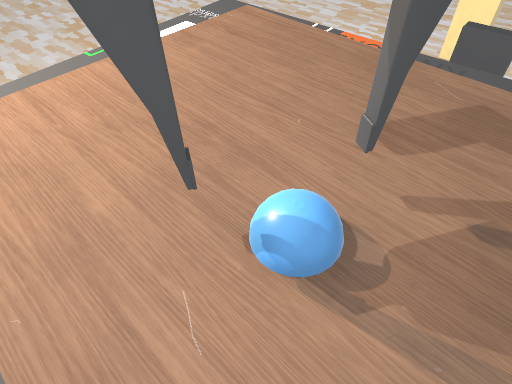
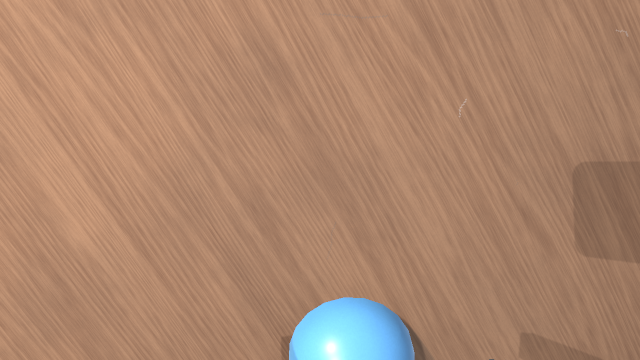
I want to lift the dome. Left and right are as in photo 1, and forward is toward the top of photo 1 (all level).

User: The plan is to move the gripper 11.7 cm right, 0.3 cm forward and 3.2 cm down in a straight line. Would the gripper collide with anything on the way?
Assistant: Yes.
